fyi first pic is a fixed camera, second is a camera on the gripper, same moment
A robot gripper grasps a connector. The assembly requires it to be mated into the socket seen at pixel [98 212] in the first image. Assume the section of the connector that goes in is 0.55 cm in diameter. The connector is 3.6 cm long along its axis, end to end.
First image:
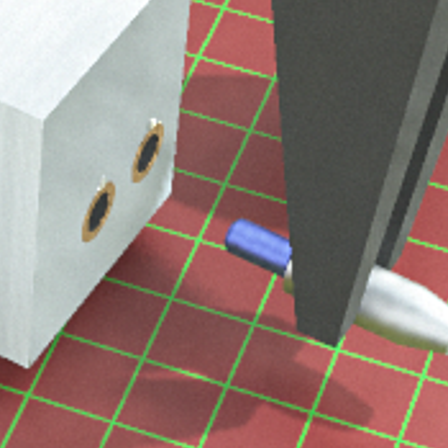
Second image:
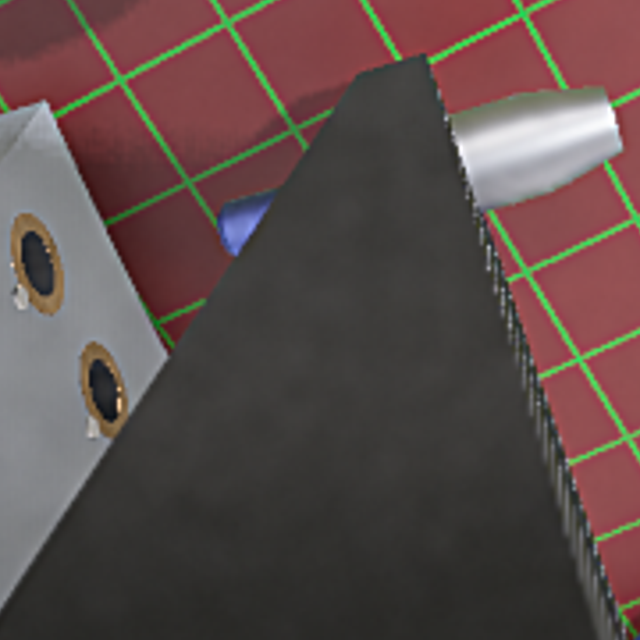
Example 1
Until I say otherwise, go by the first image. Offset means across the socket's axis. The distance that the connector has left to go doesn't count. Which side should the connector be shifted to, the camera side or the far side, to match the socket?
The camera side, 10 mm.

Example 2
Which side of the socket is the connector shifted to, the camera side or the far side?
The far side, 10 mm.

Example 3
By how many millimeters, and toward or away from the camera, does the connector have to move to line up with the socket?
10 mm toward the camera.

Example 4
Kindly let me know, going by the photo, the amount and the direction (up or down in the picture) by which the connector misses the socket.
Up, 5 mm
